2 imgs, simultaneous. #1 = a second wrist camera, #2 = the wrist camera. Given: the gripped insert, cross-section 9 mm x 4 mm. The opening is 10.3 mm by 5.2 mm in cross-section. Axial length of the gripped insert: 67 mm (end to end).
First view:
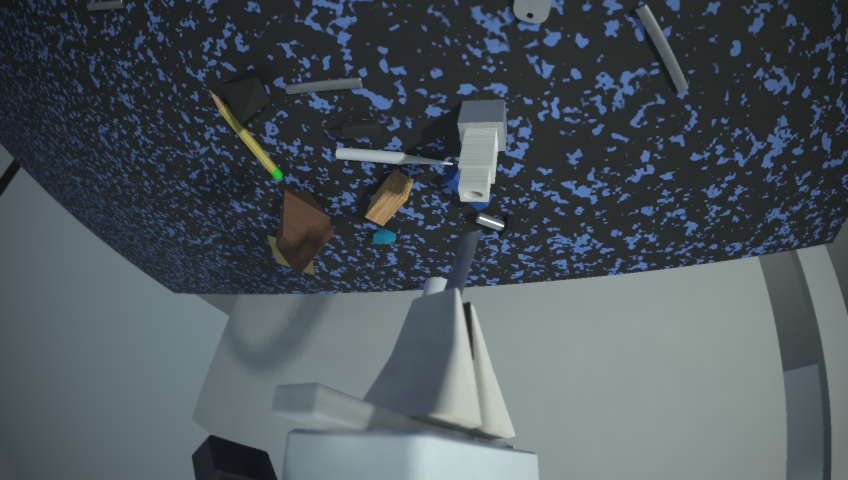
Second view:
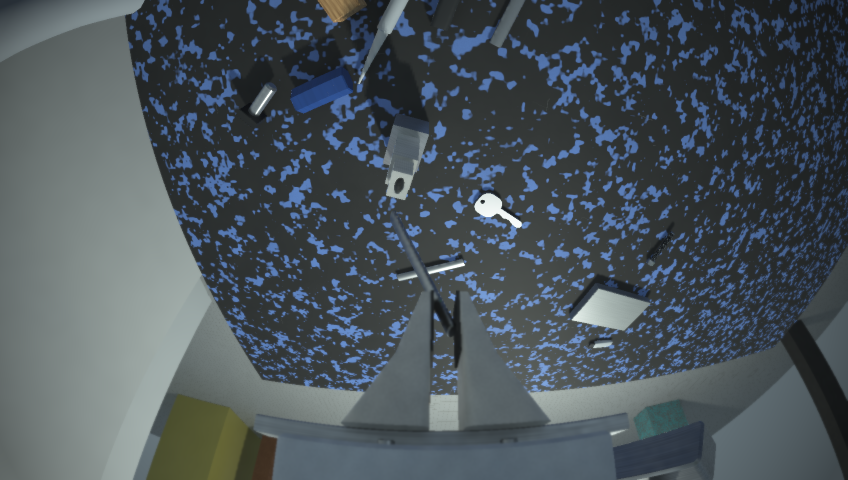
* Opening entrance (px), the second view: [398, 185]
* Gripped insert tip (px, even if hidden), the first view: [471, 234]
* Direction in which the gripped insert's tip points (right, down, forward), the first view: [0.27, -0.51, 0.82]
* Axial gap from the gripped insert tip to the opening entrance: 27 mm
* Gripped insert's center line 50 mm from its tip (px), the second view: [434, 296]
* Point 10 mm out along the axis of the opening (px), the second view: [397, 194]
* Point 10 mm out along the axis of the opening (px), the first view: [471, 208]
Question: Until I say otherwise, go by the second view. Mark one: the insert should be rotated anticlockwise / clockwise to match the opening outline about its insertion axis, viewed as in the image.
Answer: clockwise
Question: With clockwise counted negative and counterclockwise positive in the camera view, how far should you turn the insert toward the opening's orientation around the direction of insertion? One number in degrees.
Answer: -17°
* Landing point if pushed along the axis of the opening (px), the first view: [477, 194]
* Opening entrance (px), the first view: [473, 195]
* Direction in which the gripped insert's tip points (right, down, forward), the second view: [-0.37, -0.66, 0.66]
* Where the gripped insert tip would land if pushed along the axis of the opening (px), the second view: [398, 189]
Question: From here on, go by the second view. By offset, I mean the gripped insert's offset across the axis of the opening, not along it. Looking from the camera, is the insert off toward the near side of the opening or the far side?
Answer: Far side
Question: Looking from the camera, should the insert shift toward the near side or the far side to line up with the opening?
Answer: Near side
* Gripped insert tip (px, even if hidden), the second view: [393, 216]
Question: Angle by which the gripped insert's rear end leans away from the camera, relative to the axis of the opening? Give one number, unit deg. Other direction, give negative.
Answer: 3
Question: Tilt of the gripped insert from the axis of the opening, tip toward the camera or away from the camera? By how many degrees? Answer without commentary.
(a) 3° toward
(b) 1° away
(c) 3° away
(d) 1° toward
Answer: a
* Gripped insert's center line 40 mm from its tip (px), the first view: [455, 282]
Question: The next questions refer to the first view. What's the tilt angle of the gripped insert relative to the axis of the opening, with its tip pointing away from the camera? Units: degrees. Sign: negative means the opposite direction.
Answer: 23
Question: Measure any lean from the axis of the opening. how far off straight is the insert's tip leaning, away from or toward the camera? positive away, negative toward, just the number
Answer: +23°
